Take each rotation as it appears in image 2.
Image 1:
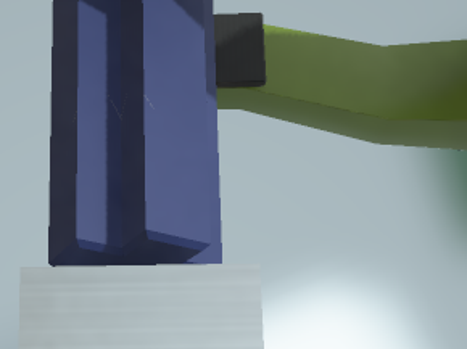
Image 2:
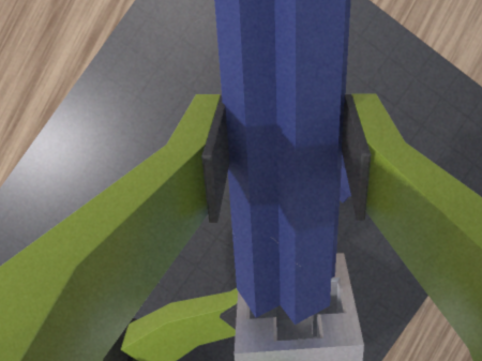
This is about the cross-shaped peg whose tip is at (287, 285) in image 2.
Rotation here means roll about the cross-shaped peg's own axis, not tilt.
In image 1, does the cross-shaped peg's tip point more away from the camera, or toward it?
Toward
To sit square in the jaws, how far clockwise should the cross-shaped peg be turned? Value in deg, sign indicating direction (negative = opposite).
32
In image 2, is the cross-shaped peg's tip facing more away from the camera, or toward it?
Away
